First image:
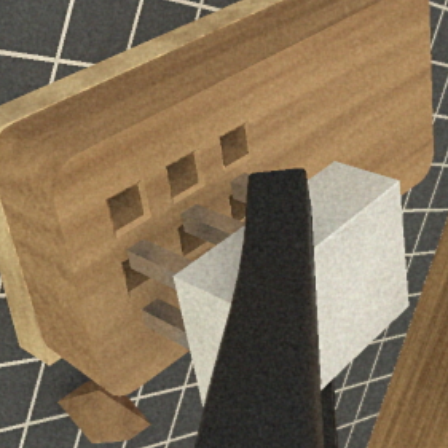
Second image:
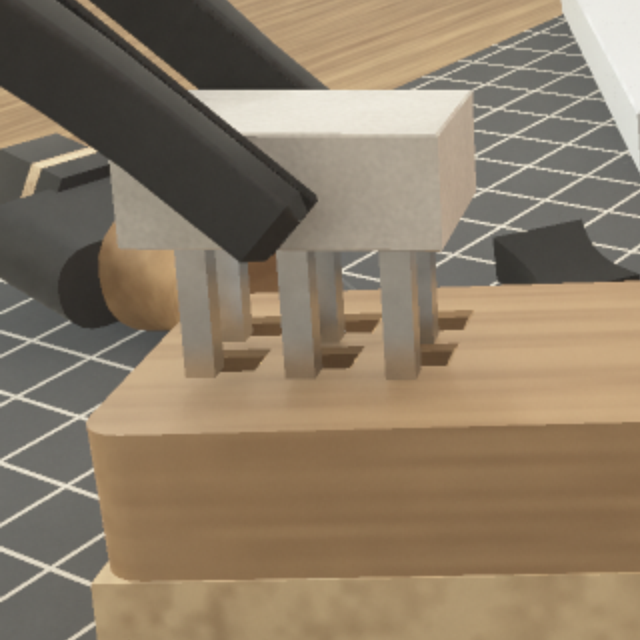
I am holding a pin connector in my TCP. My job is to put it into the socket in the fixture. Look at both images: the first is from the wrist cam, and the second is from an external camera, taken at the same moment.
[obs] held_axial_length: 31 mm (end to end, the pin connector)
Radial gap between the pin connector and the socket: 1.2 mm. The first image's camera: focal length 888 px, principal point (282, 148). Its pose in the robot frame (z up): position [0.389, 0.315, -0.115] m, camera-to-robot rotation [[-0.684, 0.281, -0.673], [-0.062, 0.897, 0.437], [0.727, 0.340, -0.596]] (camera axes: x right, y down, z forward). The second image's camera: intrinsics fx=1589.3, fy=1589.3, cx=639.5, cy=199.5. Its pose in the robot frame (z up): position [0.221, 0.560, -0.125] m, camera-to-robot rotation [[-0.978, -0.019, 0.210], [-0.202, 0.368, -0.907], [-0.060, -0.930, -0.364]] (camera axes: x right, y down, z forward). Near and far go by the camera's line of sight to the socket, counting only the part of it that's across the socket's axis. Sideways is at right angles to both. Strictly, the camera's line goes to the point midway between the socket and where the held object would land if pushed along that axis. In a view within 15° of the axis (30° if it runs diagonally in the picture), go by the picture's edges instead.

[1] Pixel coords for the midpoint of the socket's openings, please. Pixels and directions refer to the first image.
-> (191, 206)
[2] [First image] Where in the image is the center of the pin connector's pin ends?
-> (196, 246)
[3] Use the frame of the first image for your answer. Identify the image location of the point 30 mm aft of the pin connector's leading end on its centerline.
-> (332, 305)
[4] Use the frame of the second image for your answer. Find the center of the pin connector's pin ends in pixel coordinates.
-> (316, 355)
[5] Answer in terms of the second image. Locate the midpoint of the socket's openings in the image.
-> (341, 340)
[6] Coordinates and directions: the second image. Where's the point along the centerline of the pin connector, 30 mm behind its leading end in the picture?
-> (300, 116)
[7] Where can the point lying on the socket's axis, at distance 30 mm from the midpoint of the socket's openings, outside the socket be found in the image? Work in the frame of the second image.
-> (314, 110)
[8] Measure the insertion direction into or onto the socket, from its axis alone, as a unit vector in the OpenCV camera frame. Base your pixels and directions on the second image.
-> [0.05, 0.96, 0.28]
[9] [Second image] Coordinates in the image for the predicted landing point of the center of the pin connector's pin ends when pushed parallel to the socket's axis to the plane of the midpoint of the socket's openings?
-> (317, 362)
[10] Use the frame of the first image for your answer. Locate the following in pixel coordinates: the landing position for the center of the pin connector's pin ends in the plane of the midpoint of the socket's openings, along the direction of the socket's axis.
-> (193, 245)
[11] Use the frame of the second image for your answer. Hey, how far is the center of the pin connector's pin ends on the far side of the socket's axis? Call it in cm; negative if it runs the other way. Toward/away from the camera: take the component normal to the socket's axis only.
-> -0.67
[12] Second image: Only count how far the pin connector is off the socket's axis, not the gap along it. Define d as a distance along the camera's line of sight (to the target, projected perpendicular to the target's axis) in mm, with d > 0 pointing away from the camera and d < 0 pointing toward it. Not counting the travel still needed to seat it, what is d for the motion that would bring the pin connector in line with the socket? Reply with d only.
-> 6.7
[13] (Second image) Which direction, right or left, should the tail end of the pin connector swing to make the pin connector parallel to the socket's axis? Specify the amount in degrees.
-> left, 3°
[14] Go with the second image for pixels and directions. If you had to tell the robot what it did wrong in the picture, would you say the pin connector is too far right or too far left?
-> I'd say it's too far left.
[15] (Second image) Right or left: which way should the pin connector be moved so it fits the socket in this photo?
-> right
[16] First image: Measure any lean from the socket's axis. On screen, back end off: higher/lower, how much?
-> Higher, 3°
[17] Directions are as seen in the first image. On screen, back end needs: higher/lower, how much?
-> Lower, 3°
